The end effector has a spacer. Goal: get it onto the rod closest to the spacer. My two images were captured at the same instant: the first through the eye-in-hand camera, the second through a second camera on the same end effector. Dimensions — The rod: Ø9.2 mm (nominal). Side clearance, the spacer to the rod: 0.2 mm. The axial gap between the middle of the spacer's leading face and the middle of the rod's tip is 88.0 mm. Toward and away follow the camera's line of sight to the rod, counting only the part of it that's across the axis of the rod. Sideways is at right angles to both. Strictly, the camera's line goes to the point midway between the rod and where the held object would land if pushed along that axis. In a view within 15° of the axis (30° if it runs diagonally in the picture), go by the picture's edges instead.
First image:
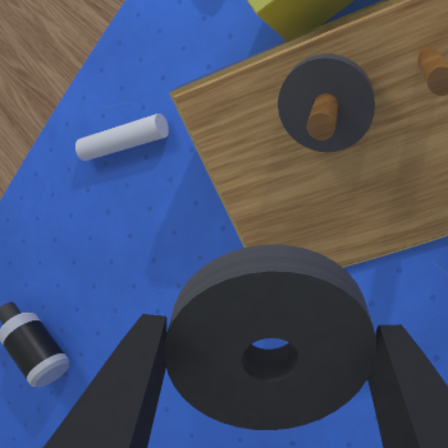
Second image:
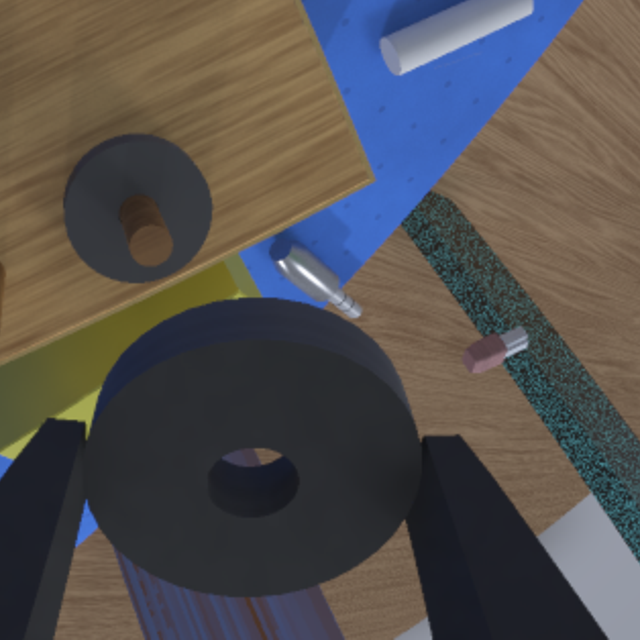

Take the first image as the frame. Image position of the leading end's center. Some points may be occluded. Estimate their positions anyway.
[269, 328]
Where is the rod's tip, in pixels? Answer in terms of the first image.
[320, 126]
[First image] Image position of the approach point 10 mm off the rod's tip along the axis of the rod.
[318, 137]
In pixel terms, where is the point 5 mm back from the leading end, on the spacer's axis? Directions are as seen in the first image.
[270, 345]
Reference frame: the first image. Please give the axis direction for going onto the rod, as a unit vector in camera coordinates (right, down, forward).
[0.31, -0.29, 0.91]
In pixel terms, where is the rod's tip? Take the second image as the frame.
[151, 246]
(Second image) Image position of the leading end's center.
[251, 433]
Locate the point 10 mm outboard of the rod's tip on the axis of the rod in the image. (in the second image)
[157, 262]
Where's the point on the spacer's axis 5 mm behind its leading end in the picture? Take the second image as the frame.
[252, 460]
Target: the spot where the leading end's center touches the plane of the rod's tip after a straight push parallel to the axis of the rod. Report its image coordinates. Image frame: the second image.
[152, 208]
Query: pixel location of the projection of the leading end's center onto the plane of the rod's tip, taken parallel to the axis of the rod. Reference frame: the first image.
[318, 151]
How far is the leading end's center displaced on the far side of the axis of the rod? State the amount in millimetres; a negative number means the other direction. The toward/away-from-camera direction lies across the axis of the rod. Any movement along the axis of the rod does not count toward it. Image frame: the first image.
8
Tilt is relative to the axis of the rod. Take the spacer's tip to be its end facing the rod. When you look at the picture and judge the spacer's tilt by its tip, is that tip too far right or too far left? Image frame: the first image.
The tip is too far left.
